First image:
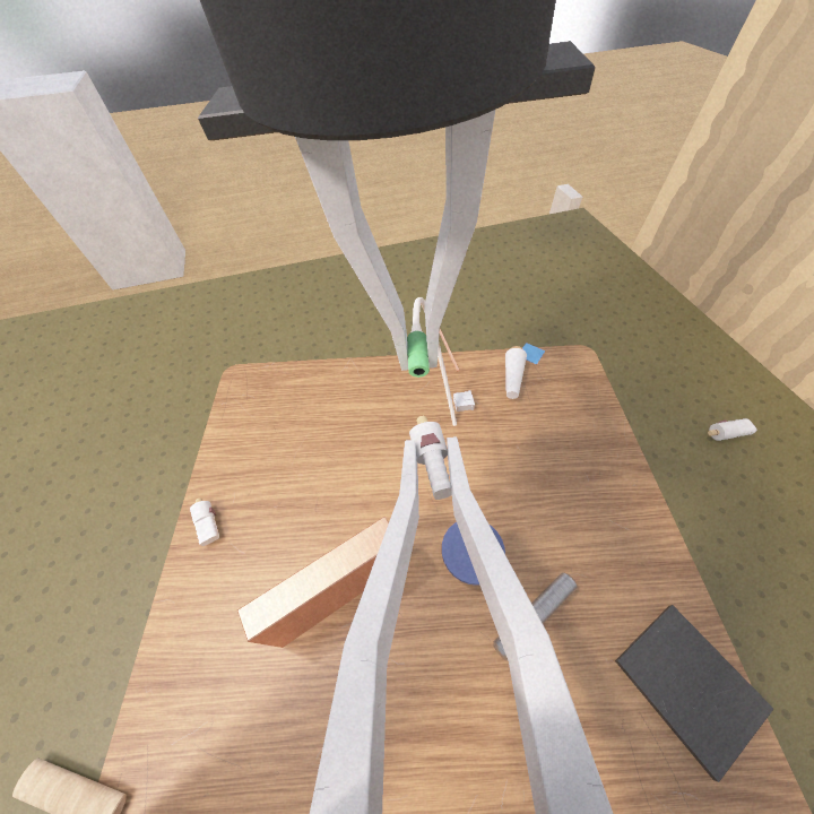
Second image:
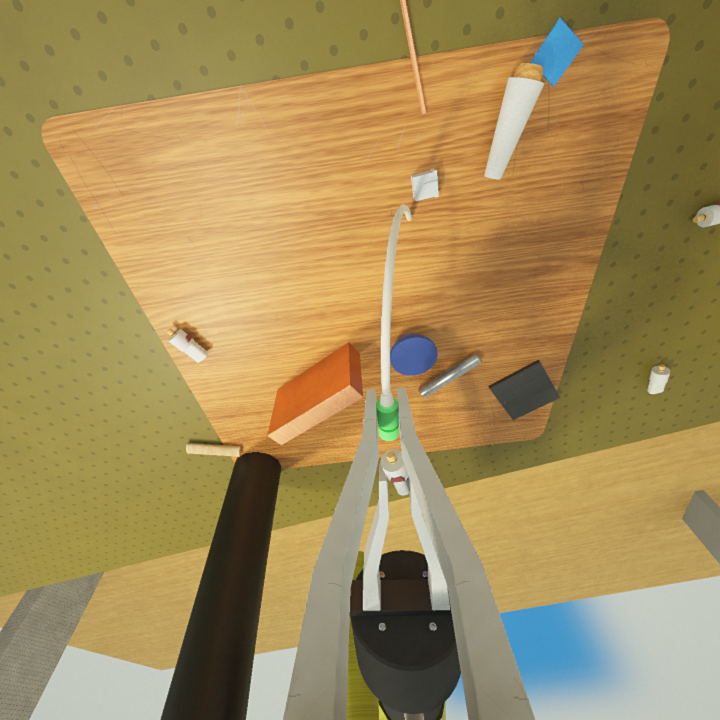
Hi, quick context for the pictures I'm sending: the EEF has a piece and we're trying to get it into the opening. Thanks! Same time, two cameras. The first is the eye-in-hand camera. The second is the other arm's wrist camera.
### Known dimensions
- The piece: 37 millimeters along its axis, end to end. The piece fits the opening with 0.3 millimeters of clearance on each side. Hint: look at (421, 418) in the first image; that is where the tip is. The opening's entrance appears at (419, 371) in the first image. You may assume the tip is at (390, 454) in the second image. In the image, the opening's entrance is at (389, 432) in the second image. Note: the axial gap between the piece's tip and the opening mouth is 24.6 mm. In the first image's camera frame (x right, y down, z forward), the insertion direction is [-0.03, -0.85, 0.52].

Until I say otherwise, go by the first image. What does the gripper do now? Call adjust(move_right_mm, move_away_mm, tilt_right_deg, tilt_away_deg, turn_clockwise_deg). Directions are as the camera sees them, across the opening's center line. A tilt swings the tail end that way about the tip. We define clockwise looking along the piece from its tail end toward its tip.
adjust(0.2, -3.2, -11, 0, 0)
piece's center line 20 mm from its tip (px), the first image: (432, 456)
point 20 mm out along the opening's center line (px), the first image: (421, 406)
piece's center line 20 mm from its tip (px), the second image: (397, 472)
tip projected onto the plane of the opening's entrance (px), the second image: (388, 427)
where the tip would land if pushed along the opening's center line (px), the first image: (418, 375)
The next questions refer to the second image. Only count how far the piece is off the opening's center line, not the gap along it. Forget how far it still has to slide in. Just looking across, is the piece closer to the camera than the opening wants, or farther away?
farther away
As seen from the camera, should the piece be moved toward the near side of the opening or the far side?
near
